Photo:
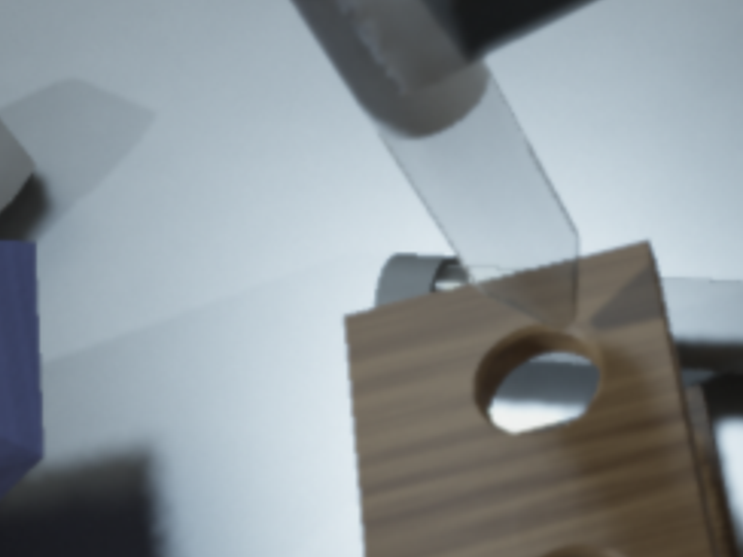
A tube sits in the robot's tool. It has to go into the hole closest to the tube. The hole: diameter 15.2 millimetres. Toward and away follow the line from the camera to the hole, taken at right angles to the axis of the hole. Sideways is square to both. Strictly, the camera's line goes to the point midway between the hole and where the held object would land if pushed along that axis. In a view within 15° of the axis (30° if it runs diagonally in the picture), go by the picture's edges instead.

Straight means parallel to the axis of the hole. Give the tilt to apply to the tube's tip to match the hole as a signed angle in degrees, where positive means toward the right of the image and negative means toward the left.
-5°
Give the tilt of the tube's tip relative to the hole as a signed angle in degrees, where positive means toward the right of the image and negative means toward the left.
+5°
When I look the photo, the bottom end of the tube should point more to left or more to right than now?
left
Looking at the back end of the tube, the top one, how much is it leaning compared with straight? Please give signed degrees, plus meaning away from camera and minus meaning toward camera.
+6°
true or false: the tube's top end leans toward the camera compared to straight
false
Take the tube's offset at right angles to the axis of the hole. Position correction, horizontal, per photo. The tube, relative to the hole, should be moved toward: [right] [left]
Left
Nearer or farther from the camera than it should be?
farther
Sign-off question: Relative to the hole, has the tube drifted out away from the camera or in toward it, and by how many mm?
Out away from the camera, 4.3 mm
